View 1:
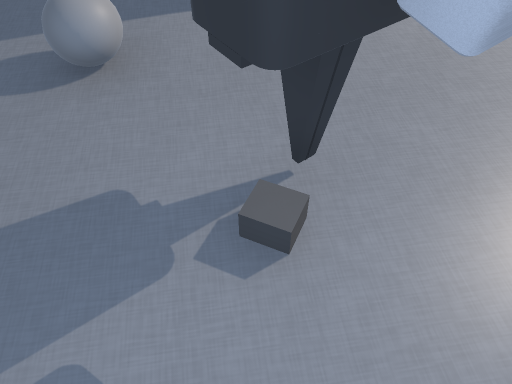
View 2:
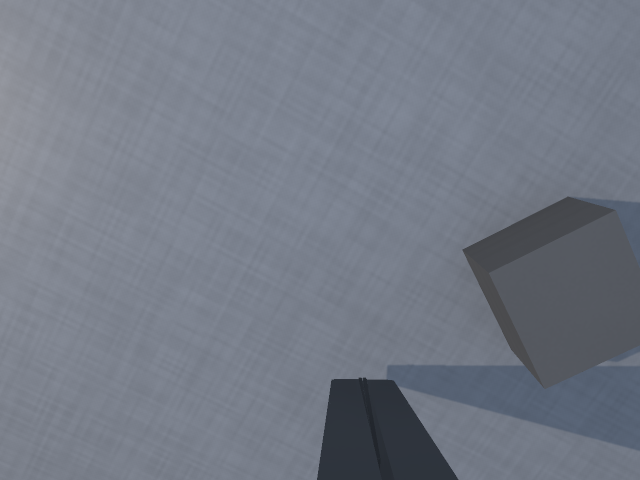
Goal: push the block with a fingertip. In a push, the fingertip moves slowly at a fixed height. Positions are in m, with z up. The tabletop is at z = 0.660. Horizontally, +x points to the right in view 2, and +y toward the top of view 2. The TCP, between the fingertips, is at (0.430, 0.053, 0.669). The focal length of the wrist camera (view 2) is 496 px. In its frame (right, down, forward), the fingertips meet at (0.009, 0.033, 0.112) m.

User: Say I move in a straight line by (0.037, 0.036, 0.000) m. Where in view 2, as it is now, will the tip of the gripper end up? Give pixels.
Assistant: (543, 228)

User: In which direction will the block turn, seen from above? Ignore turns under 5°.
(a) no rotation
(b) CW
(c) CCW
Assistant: b
